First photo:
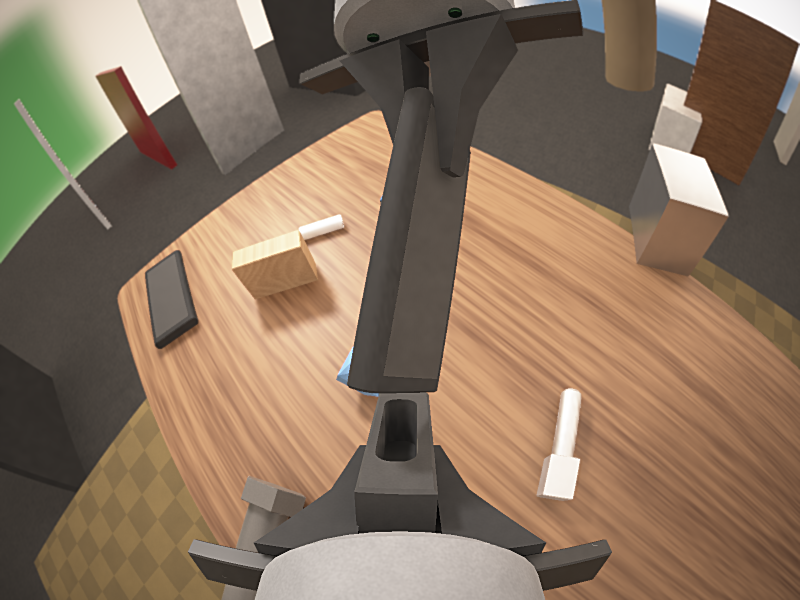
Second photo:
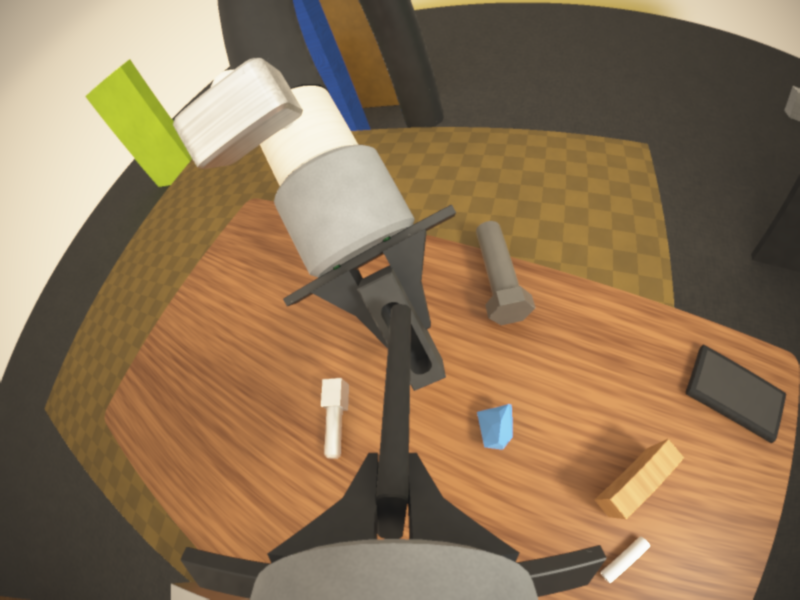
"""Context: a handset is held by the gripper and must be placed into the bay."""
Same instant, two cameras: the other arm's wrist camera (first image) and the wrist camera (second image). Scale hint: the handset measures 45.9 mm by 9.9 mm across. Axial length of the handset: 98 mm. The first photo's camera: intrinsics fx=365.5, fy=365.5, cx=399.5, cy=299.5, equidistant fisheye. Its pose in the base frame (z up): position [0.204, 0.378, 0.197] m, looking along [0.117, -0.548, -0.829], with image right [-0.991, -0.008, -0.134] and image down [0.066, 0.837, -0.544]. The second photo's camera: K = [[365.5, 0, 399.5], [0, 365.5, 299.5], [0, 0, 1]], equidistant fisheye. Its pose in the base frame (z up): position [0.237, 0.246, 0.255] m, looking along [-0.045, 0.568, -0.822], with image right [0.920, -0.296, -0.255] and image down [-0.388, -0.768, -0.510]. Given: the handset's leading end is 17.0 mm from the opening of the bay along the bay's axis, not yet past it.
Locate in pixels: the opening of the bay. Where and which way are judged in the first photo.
[398, 425]

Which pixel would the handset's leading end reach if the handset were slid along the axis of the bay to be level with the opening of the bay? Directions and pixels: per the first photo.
[397, 436]

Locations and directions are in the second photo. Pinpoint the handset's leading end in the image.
[399, 338]

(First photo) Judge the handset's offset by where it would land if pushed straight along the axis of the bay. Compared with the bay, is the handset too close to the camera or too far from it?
Too close

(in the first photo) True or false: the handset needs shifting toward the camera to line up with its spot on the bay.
False

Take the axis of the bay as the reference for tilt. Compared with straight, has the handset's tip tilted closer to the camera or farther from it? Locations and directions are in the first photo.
Closer to the camera.

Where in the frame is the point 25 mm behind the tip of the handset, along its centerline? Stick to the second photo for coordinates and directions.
[398, 373]

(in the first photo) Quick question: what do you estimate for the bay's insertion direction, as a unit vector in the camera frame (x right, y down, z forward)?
[-0.01, 0.99, 0.12]

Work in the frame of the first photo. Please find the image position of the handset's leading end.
[397, 390]

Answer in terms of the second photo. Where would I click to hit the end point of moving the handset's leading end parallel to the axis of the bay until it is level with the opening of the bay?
[400, 327]

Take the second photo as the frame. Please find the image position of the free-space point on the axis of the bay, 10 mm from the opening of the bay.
[407, 346]

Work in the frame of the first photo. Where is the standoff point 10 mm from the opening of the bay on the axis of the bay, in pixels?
[398, 399]

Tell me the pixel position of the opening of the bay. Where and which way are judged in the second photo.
[407, 339]

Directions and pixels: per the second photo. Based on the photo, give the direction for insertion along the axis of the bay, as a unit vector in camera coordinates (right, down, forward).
[0.02, -0.29, 0.96]

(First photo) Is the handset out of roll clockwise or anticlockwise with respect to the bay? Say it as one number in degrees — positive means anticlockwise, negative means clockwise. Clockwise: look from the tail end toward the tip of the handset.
-29

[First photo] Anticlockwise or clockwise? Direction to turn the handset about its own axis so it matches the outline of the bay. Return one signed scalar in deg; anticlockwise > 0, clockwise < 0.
29

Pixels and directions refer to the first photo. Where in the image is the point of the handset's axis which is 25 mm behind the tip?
[410, 313]

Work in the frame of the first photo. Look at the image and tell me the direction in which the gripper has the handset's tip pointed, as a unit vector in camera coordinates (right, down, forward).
[-0.17, 0.97, -0.15]

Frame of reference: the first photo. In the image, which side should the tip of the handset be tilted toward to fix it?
Right

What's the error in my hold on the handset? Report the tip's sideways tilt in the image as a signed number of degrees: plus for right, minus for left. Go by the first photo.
-9°

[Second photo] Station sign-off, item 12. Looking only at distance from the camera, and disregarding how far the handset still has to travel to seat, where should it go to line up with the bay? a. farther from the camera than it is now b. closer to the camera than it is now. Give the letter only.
a

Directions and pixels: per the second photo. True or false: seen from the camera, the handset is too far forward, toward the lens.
True
